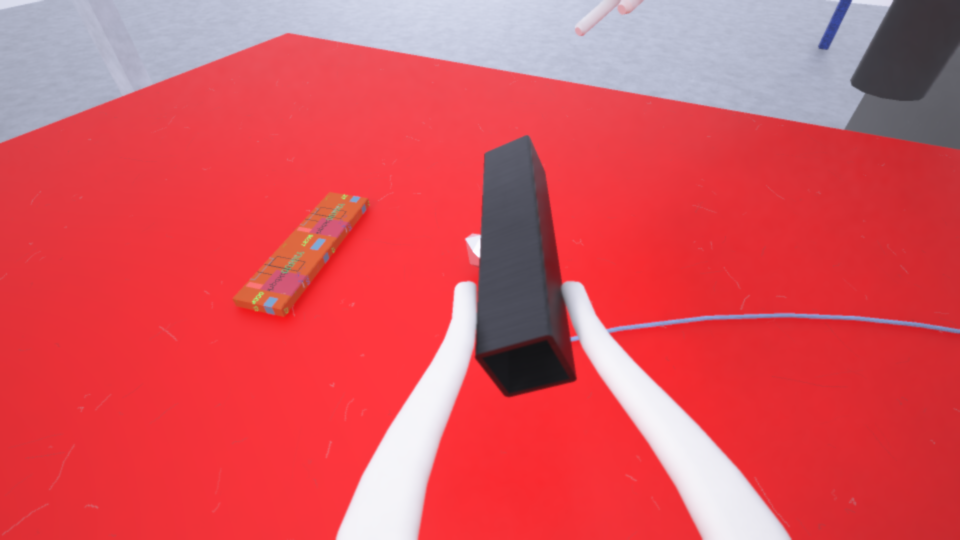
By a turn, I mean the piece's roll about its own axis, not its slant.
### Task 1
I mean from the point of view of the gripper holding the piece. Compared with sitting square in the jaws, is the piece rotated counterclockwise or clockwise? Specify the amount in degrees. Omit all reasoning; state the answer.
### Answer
counterclockwise, 26°

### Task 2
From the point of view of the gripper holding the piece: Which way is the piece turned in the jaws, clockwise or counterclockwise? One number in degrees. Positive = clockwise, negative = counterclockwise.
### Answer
-26

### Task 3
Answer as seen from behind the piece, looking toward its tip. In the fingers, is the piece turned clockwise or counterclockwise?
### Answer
counterclockwise

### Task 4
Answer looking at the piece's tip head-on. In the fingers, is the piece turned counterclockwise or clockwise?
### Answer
clockwise
